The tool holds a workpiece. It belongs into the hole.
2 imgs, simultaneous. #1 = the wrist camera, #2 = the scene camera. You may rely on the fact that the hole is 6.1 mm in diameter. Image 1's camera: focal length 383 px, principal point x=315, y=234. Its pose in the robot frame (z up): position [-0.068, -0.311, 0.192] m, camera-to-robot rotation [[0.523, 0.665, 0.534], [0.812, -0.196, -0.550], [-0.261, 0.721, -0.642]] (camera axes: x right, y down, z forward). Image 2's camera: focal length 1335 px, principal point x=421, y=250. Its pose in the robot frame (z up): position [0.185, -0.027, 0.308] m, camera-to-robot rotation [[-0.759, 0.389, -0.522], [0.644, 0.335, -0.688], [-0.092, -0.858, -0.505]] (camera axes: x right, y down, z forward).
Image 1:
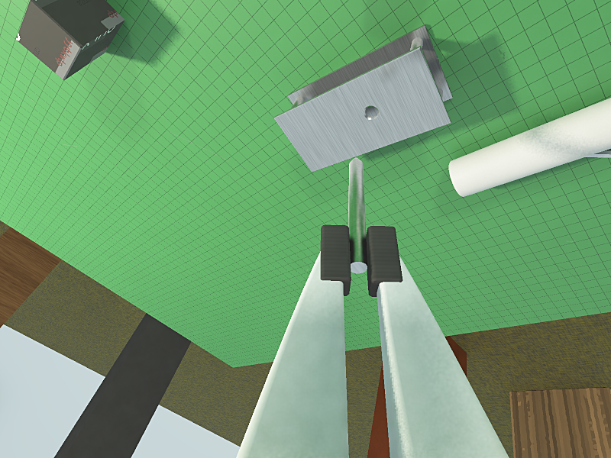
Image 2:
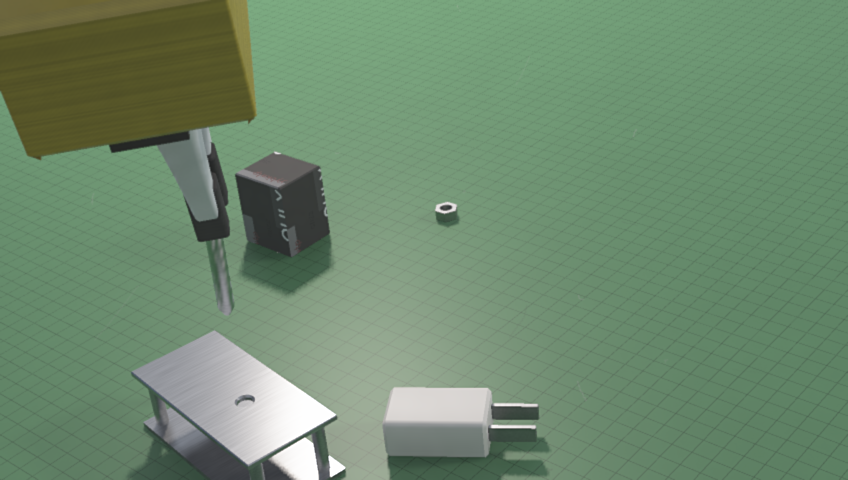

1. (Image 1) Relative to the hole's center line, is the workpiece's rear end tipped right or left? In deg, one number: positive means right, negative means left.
11

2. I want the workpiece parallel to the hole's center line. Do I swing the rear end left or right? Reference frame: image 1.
Left

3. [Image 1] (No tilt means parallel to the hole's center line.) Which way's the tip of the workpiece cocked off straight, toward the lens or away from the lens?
Away

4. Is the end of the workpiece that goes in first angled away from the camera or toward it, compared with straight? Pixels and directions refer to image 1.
away

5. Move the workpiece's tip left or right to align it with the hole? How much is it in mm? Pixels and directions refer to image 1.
0.0 mm

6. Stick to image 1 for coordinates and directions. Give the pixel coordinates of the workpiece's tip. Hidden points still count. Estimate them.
x=356, y=160

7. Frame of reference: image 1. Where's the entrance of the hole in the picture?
x=371, y=112

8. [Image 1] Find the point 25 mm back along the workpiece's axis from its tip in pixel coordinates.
x=356, y=200

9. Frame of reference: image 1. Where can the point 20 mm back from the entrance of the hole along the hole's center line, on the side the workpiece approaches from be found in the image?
x=363, y=136

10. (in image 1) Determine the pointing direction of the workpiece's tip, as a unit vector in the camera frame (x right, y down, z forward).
[0.06, -0.72, 0.69]

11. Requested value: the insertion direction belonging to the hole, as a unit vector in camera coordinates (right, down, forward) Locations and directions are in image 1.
[0.26, -0.72, 0.64]

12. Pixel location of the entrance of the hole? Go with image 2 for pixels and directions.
x=244, y=400

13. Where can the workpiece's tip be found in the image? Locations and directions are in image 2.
x=227, y=313

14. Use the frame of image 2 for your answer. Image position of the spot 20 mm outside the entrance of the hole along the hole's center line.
x=235, y=355

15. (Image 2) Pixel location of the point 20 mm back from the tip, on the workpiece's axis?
x=219, y=270

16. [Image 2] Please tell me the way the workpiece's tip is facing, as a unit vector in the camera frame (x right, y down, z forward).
[0.03, 0.75, 0.66]

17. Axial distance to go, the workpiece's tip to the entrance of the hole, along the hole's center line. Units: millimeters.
37.7 mm

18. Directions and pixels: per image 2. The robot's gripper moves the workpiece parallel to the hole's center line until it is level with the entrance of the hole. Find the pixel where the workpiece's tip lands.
x=244, y=400

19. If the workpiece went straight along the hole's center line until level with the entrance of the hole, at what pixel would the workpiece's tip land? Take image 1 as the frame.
x=371, y=112
